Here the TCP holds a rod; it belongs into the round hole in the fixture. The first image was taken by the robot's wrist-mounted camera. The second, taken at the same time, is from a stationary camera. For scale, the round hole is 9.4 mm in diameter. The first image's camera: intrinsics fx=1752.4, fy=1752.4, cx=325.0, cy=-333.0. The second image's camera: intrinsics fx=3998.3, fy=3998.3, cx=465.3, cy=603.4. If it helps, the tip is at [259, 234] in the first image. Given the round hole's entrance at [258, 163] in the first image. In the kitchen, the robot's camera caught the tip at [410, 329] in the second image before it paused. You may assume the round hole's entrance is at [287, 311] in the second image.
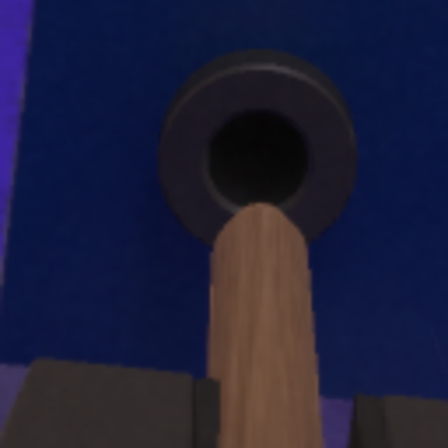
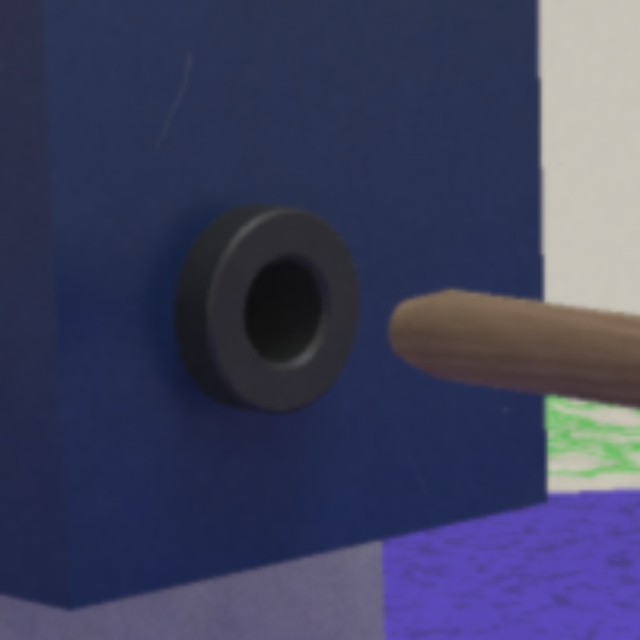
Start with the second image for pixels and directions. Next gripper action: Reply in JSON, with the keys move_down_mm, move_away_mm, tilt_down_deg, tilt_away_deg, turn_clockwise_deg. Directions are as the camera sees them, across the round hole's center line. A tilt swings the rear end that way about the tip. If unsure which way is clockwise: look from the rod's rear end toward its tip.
{"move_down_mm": 0.0, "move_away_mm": 0.0, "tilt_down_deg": 0, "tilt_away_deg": 0, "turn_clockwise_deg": 0}
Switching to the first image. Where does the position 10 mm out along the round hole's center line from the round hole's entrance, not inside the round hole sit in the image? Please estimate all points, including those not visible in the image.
[258, 205]
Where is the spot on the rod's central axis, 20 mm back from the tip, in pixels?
[261, 347]
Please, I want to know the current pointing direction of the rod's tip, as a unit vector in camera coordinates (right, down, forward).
[-0.05, -0.09, 1.00]
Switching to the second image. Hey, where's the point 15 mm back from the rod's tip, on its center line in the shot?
[534, 347]
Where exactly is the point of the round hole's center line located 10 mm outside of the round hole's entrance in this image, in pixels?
[363, 322]
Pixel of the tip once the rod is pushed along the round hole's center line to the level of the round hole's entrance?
[287, 311]
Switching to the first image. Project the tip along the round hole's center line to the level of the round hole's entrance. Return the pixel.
[258, 163]
